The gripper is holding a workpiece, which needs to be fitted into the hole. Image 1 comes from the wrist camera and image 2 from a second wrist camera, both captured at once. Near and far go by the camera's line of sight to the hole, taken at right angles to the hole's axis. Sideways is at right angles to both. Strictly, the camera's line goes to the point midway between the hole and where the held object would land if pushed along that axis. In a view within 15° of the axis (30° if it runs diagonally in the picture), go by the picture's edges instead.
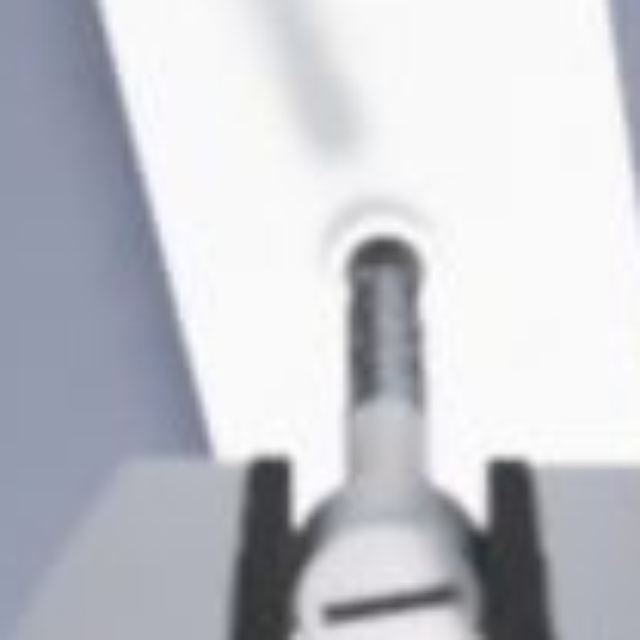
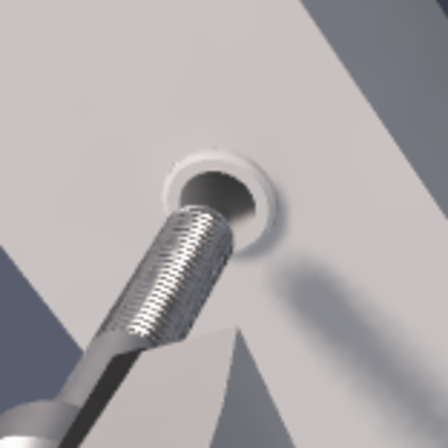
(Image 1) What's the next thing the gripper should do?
It's lined up and straight, so push it straight in.
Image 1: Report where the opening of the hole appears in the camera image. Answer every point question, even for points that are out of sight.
[384, 272]
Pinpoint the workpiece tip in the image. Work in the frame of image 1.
[385, 303]
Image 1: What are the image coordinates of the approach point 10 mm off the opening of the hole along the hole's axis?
[386, 336]
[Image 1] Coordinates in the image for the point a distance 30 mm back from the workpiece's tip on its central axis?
[388, 540]
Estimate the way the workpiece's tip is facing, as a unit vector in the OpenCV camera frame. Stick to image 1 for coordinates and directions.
[-0.02, -0.46, 0.89]
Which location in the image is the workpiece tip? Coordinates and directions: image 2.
[200, 236]
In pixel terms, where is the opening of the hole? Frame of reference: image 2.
[217, 206]
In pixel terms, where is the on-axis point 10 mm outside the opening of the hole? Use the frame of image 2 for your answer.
[181, 267]
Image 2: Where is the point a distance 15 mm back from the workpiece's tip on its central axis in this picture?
[141, 336]
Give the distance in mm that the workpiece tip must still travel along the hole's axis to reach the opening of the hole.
5.0 mm
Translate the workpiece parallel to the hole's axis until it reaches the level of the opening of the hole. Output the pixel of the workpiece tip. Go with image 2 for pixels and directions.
[217, 206]
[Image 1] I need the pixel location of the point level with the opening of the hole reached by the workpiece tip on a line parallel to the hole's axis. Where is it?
[384, 272]
